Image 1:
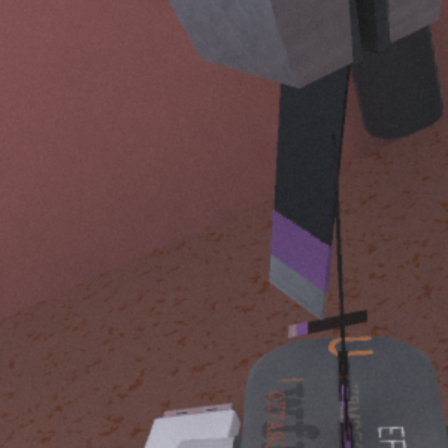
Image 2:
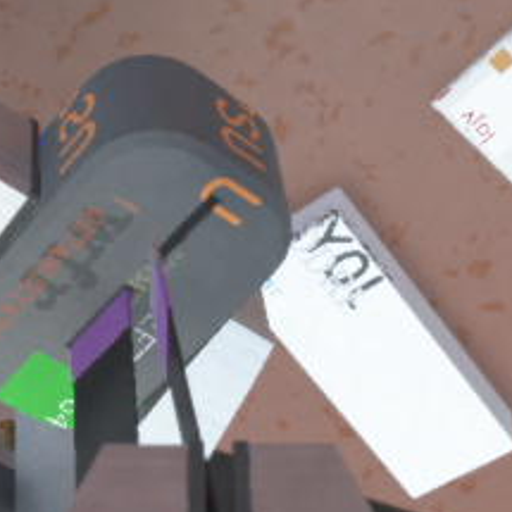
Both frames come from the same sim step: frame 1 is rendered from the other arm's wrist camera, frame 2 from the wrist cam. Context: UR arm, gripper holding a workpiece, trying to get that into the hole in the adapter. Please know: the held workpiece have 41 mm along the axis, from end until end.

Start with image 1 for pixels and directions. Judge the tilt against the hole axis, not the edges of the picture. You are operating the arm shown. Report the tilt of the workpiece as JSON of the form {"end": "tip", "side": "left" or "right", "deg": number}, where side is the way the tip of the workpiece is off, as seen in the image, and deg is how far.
{"end": "tip", "side": "left", "deg": 8}

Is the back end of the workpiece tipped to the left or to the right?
right

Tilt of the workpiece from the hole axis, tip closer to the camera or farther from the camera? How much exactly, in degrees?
0°

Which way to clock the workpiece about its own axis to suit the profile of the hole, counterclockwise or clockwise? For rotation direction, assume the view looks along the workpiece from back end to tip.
Clockwise

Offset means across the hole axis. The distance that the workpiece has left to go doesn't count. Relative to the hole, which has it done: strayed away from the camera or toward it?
away

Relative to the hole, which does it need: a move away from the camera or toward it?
toward
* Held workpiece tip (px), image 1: (296, 299)
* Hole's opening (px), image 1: (343, 373)
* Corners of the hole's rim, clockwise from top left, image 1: (337, 349), (347, 348), (350, 399), (339, 400)
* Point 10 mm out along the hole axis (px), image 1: (341, 310)
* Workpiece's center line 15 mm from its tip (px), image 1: (305, 187)
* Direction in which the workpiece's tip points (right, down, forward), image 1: [-0.08, 0.74, 0.67]
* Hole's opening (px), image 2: (183, 232)
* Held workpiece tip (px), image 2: (152, 272)
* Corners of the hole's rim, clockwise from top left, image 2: (211, 194), (221, 201), (157, 268), (147, 262)
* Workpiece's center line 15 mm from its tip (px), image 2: (178, 385)
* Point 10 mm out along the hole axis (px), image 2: (190, 292)
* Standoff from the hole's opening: 0.011 m
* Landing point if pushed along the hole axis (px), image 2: (146, 203)
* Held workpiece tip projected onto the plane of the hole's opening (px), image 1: (302, 373)
